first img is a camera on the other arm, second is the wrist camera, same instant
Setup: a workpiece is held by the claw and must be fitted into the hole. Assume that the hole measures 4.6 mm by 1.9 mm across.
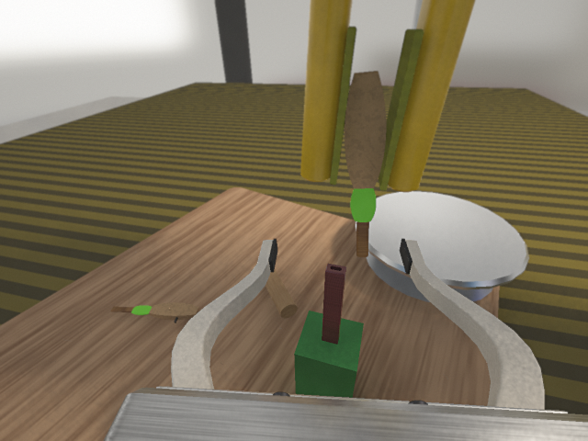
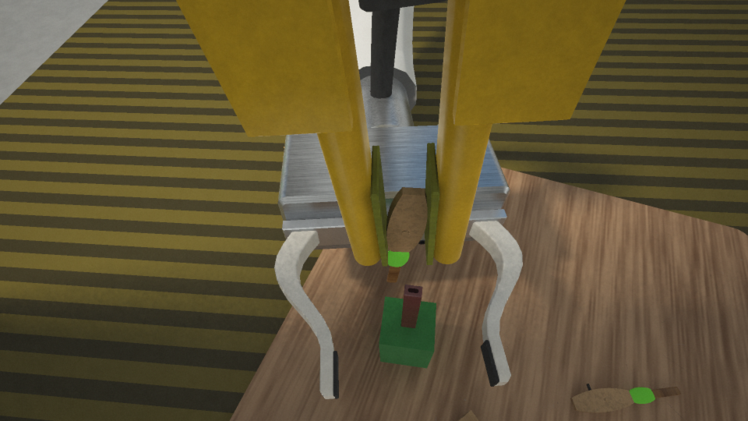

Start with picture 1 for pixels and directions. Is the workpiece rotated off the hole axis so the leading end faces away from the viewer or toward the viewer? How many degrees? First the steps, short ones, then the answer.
Leading end at (362, 255)
50 mm back along its center line: (365, 110)
If it were straight, that would be at (382, 110)
The difference has a component of 0.3 px away from the viewer
At about 0.9 px/mm, that's 0.3 / 0.9 = 0.3 mm
Its tail end leans asin(0.3 / 50) = 0° that way
Answer: 0 degrees

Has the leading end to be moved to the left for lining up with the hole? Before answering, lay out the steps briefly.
Leading end at (362, 255), hole at (335, 268)
Gap along the axis ≈ 8.0 mm
Pushed straight in, it lands at (359, 272)
Its miss has a component of 24.3 px to the right
Scale that way ≈ 2.71 px/mm
Offset = 24.3 / 2.71 = 9.0 mm
Answer: Yes

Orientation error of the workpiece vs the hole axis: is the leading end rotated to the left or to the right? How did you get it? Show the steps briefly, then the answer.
Leading end at (362, 255)
50 mm back along its center line: (365, 110)
If it were straight, that would be at (382, 110)
The difference has a component of 17.4 px to the left
At about 3.88 px/mm, that's 17.4 / 3.88 = 4.5 mm
Its tail end leans asin(4.5 / 50) = 5° that way, so its leading end points to the right
Answer: Right

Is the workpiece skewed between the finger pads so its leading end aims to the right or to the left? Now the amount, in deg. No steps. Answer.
Right, 8 degrees

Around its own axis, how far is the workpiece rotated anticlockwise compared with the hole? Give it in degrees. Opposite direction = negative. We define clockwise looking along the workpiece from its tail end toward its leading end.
7

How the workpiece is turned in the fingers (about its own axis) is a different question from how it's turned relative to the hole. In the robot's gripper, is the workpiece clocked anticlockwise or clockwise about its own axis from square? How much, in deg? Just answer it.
0 degrees

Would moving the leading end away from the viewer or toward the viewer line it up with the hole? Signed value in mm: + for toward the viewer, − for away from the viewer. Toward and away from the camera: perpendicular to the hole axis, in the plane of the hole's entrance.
-0.4
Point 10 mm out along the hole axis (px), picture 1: (337, 247)
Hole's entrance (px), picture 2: (413, 290)
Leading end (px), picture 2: (391, 280)
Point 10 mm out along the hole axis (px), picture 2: (414, 280)
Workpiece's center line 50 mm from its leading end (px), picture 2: (408, 210)
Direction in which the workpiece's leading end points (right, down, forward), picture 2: [-0.05, 0.56, 0.83]
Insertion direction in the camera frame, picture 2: [0.03, 0.57, 0.82]
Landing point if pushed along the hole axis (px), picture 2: (391, 288)

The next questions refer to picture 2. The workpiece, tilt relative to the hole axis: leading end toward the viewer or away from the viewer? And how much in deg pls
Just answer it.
0 degrees

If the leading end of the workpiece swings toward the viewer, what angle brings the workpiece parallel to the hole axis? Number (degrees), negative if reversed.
0
